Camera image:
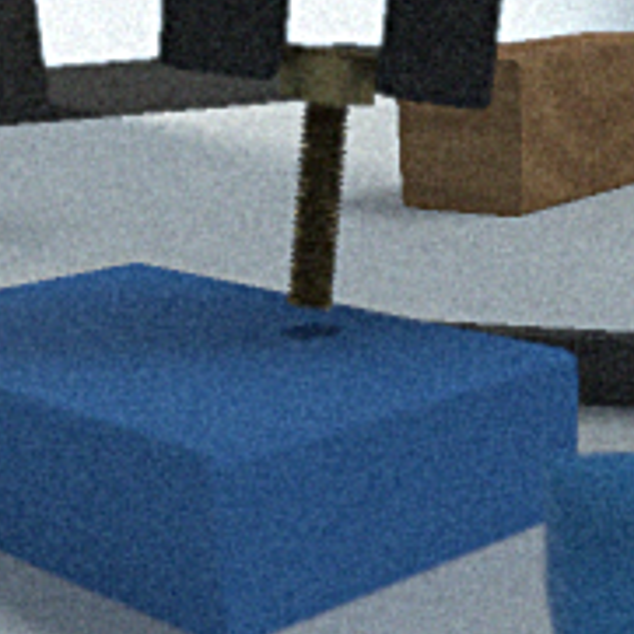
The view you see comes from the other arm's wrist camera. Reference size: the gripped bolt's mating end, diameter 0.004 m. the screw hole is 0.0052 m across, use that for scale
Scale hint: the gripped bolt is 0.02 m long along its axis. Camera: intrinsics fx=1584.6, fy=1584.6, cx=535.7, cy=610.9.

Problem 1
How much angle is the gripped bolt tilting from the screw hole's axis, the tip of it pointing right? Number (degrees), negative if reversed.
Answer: -9.1
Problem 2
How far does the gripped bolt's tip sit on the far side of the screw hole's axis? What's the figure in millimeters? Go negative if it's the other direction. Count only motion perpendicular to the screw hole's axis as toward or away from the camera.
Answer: -1.3
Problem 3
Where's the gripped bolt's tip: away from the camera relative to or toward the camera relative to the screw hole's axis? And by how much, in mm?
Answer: Toward, 1.3 mm
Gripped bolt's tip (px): (309, 304)
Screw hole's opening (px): (310, 331)
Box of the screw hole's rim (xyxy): [280, 324, 341, 338]
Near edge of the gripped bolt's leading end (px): (309, 310)
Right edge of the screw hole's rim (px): (341, 329)
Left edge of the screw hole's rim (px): (280, 333)
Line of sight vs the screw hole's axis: 76.6°
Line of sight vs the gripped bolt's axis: 77.6°
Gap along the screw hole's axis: 2.6 mm
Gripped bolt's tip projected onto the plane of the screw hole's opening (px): (311, 335)
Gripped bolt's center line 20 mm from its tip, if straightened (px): (290, 52)
